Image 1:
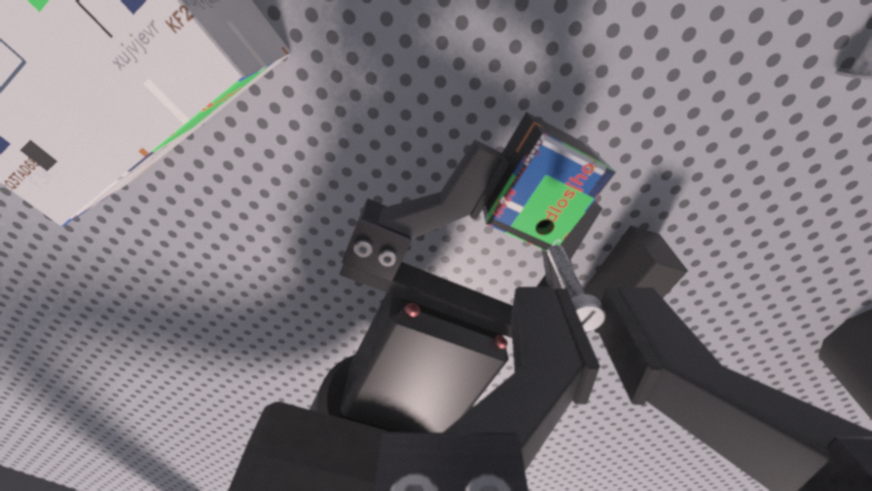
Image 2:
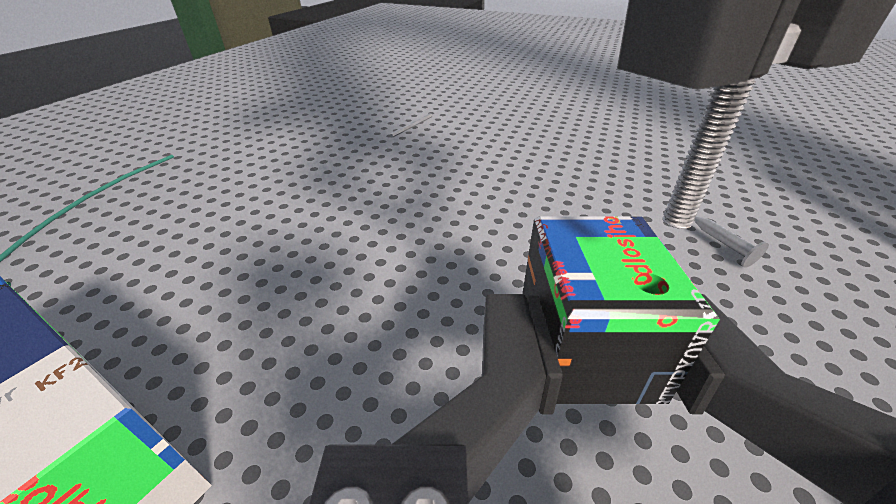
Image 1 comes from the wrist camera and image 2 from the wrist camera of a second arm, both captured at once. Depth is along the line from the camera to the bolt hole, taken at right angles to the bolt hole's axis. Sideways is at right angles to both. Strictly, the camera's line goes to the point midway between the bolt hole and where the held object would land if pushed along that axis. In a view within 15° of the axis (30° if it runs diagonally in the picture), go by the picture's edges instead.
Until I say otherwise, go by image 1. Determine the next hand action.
It's lined up and straight, so slide it straight in.
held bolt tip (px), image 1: (555, 250)
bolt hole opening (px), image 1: (544, 227)
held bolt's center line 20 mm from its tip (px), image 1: (579, 303)
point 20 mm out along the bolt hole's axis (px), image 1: (564, 269)
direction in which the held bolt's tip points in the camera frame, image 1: [0.01, -0.54, 0.84]
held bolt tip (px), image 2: (676, 221)
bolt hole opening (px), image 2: (651, 283)
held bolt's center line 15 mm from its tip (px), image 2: (719, 117)
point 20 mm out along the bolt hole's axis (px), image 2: (698, 169)
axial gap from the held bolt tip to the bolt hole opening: 11.8 mm
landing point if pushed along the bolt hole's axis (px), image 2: (651, 283)
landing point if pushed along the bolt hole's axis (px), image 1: (544, 227)
